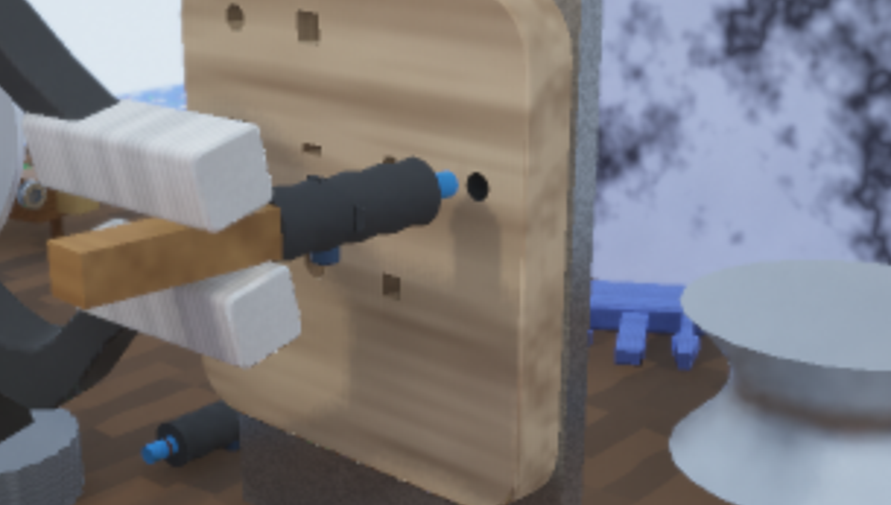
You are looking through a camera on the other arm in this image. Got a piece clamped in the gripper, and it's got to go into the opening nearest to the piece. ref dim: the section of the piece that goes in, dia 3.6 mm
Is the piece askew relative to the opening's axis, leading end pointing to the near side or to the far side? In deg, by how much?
1.8 deg to the near side
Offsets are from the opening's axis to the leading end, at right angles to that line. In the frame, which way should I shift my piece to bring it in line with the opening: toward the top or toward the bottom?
bottom
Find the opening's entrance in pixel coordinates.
(477, 187)
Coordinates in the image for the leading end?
(449, 183)
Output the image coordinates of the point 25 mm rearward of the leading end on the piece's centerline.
(308, 217)
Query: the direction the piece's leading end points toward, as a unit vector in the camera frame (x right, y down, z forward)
[0.72, -0.25, 0.65]
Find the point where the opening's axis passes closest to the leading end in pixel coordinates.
(454, 193)
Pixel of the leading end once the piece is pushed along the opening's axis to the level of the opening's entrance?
(472, 177)
